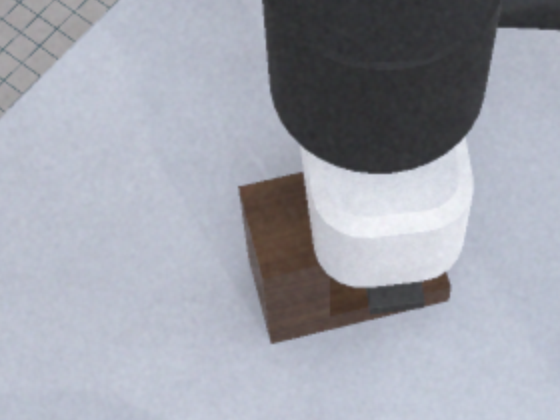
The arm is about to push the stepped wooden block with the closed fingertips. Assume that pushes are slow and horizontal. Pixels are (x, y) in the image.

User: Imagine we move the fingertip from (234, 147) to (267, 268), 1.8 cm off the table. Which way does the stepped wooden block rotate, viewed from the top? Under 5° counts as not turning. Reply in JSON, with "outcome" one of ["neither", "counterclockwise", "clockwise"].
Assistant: {"outcome": "counterclockwise"}
